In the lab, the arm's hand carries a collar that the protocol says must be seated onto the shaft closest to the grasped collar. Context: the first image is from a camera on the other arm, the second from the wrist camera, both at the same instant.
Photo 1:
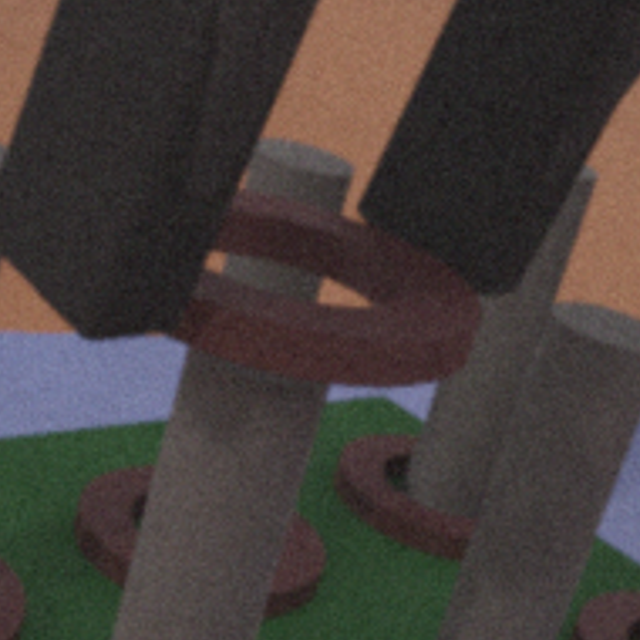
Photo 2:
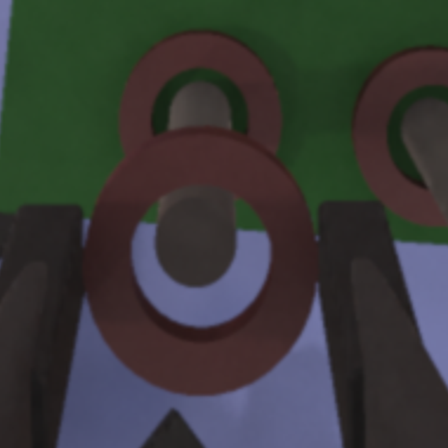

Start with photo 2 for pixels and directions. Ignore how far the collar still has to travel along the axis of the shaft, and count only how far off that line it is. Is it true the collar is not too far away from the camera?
Yes
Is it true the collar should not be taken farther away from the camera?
No
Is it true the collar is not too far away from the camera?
Yes
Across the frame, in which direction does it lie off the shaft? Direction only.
right
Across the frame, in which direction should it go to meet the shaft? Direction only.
left
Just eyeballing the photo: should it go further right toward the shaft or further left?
It should go further left.
